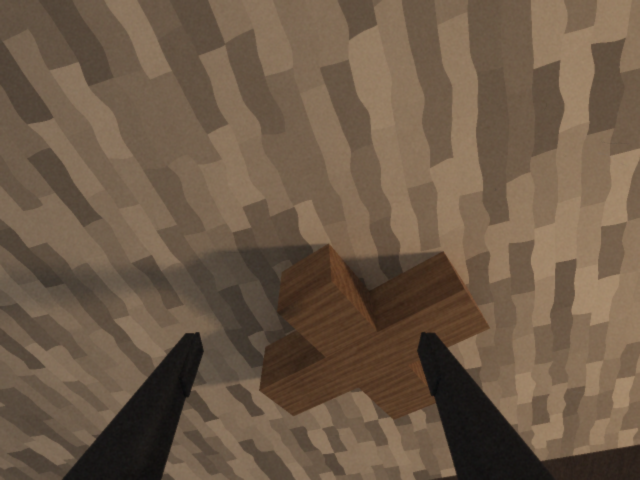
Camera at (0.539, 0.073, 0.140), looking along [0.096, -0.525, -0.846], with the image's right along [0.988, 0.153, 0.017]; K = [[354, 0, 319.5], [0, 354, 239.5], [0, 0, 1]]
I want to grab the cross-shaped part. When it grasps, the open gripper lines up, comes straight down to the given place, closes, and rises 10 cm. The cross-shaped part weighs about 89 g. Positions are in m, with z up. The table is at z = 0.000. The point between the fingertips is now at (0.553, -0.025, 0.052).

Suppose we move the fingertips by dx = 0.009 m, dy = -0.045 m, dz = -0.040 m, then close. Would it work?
No.

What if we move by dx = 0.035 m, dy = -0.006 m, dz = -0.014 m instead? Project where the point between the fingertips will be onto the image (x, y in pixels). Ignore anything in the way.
(394, 331)

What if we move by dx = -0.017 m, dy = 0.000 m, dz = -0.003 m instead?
(265, 330)
